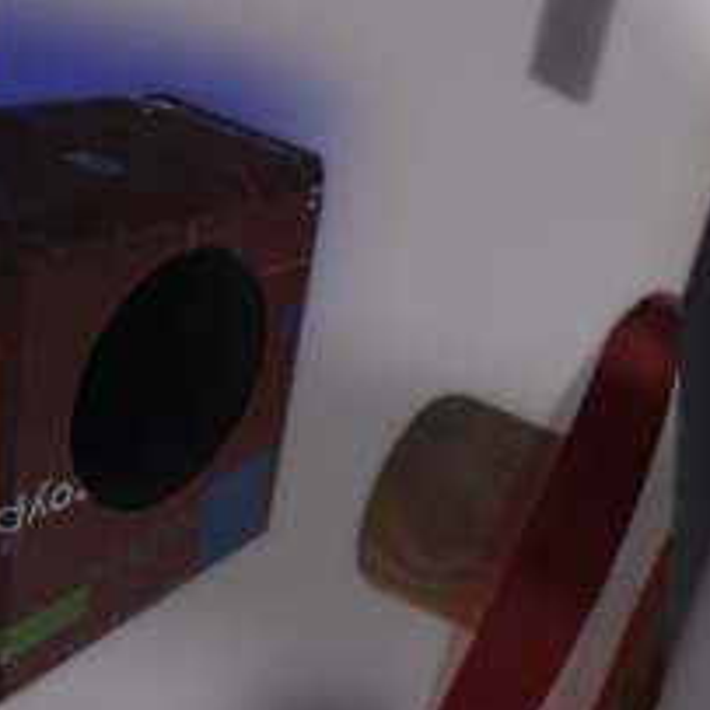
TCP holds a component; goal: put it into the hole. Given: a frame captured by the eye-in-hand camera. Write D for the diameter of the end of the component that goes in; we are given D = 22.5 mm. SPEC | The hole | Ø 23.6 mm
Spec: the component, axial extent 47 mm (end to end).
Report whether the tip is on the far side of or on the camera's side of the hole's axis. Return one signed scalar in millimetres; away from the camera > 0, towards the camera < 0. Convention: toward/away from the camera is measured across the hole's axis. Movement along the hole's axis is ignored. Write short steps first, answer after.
Tip at [414, 488], hole at [178, 381]
Gap along the axis ≈ 12.3 mm
Pushed straight in, it lands at [312, 443]
Its miss has a component of 144.9 px away from the camera
Scale that way ≈ 5.31 px/mm
Offset = 144.9 / 5.31 = 27.3 mm
So: 27.3
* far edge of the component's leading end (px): [444, 502]
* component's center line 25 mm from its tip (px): [630, 584]
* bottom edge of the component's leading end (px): [370, 582]
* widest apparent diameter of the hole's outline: 288 px
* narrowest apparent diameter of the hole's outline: 164 px
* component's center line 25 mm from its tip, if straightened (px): [630, 584]
